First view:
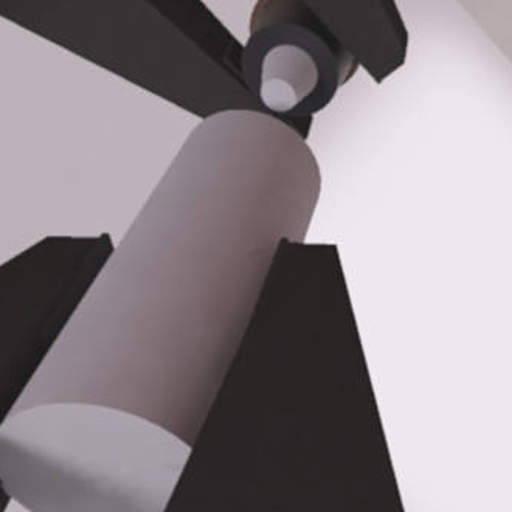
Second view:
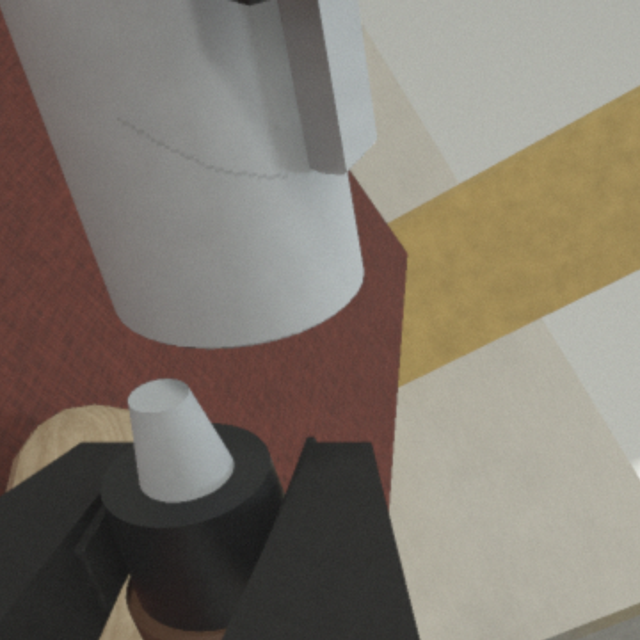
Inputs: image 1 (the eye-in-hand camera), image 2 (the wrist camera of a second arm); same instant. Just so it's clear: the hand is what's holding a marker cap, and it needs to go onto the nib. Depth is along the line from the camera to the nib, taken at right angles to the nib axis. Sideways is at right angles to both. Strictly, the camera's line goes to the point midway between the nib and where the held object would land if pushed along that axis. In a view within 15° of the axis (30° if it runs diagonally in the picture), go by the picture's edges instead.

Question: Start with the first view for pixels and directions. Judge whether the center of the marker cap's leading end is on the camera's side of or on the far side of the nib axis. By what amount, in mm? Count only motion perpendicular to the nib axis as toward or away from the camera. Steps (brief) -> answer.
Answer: The first view: leading end at (253, 172), nib at (278, 95)
The second view: leading end at (242, 285), nib at (158, 395)
Let g be the gap along the axis, d the offset away from the first view's camera, and s the offset to the right in the first view
s ≈ 1.5 mm
In the first view it looks 10.4 mm out along the axis: 0.47 g + 0.88 d - 0.01 s = 10.4
In the second view it looks 6.1 mm out along the axis: 0.85 g - 0.06 d + 0.52 s = 6.1
Solving: g = 6.8 mm, d = 8.2 mm
Answer: 8.2 mm to the far side
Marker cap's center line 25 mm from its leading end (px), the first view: (197, 289)
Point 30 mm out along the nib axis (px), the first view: (215, 219)
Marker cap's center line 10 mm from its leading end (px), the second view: (206, 150)
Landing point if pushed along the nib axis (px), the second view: (263, 364)
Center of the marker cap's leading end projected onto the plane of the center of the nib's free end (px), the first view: (265, 147)
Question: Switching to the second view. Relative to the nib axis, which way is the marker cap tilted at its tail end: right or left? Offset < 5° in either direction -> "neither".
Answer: neither
